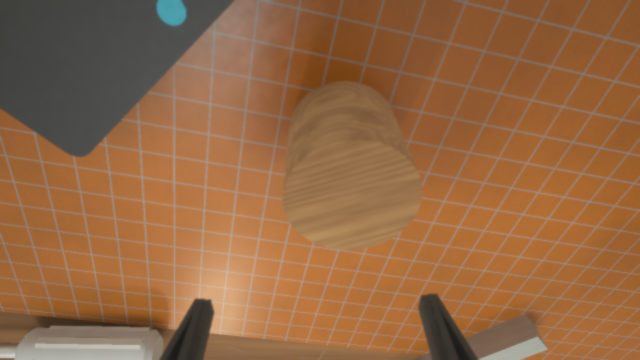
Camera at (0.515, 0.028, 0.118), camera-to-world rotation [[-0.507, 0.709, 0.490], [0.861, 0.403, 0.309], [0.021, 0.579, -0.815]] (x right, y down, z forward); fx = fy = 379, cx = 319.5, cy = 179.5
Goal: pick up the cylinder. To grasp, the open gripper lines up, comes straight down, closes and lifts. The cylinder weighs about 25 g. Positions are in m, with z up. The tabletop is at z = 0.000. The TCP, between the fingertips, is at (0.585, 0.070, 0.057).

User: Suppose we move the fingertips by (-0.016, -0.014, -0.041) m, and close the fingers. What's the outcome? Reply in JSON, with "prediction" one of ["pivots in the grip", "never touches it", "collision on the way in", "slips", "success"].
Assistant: {"prediction": "collision on the way in"}

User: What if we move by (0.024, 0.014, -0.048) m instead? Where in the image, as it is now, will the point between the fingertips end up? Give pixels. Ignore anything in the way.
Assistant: (314, 245)

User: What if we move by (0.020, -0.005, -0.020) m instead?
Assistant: (271, 278)

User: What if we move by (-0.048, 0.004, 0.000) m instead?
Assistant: (453, 177)

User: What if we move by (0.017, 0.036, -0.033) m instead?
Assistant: (375, 282)

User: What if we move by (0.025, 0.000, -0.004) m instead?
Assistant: (274, 338)

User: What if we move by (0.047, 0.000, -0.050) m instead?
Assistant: (259, 265)

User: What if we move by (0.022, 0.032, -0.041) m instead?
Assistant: (356, 269)
